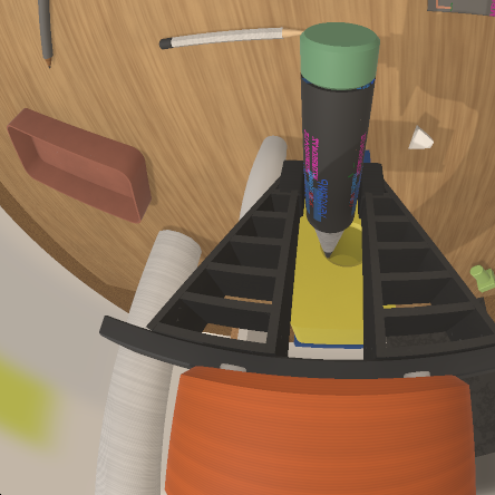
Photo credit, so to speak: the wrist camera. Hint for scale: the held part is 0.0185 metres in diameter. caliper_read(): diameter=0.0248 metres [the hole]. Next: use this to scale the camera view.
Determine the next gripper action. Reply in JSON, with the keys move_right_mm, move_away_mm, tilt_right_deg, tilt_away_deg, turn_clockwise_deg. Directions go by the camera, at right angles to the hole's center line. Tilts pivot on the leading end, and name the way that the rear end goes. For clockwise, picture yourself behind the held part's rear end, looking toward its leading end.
{"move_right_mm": 8.9, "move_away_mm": 13.2, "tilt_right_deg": -1, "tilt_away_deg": 1, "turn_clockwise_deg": 0}
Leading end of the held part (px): [327, 256]
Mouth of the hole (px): [346, 243]
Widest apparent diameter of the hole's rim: 47 px
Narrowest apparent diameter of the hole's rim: 39 px
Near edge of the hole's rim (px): [345, 263]
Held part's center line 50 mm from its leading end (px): [331, 191]
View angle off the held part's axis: 26.7 degrees
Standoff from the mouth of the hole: 8 mm
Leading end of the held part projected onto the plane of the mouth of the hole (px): [327, 263]
